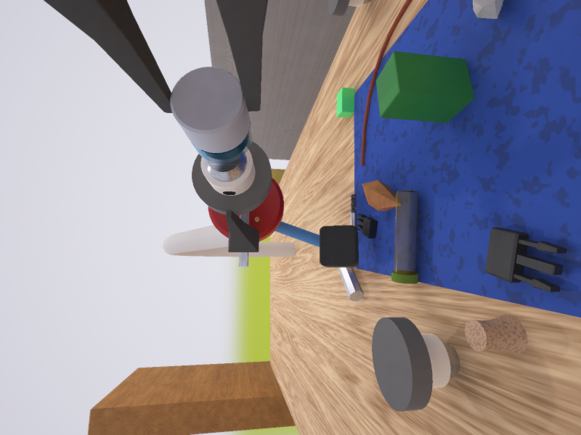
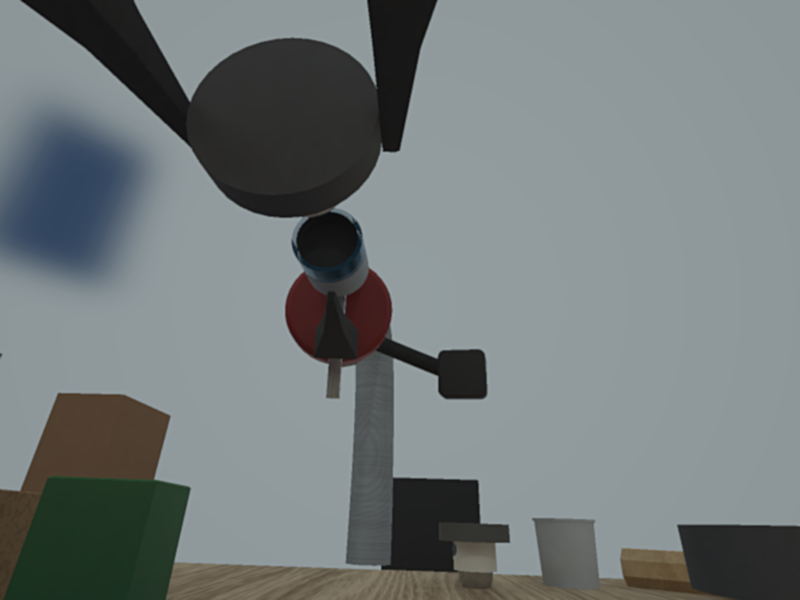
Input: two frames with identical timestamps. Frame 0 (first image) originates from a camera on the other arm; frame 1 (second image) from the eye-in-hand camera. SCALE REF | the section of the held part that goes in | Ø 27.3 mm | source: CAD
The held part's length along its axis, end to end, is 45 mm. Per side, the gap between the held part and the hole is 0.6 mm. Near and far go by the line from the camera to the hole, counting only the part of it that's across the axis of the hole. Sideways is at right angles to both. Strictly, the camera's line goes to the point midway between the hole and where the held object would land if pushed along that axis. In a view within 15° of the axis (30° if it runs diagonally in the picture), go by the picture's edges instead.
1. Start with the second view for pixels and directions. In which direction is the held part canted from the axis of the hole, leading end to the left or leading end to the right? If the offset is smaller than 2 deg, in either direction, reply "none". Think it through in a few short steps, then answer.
Leading end at (313, 193)
30 mm back along its center line: (295, 143)
If it were straight, that would be at (295, 143)
The difference has a component of 0.0 px to the right
At about 3.02 px/mm, that's 0.0 / 3.02 = 0.0 mm
Its back end leans asin(0.0 / 30) = 0° that way
Answer: none
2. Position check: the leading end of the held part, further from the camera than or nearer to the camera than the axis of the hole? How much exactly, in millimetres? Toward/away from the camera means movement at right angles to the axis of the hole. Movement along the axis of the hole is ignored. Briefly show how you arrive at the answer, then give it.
The second view: leading end at (313, 193), hole at (327, 238)
The first view: leading end at (223, 155), hole at (222, 134)
Let g be the gap along the axis, d the offset away from the second view's camera, and s the offset to the right in the second view
s ≈ 1.5 mm
In the second view it looks 18.5 mm out along the axis: 0.48 g + 0.88 d - 0.01 s = 18.5
In the first view it looks 11.9 mm out along the axis: 0.47 g - 0.63 d + 0.62 s = 11.9
Solving: g = 29.8 mm, d = 4.8 mm
Answer: Further, 4.8 mm
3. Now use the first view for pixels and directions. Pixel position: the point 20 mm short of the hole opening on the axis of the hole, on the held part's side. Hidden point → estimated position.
(228, 150)
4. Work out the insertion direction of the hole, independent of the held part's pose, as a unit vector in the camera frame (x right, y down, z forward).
[0.02, -0.20, -0.98]
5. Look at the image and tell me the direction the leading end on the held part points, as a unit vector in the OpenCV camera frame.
[0.02, -0.20, -0.98]
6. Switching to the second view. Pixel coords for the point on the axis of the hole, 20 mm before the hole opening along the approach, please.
(318, 217)
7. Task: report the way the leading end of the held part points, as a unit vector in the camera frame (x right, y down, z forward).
[0.02, 0.32, 0.95]
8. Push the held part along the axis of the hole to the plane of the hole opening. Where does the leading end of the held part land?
(326, 228)
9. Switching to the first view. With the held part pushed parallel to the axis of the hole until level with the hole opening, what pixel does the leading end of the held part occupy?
(213, 134)
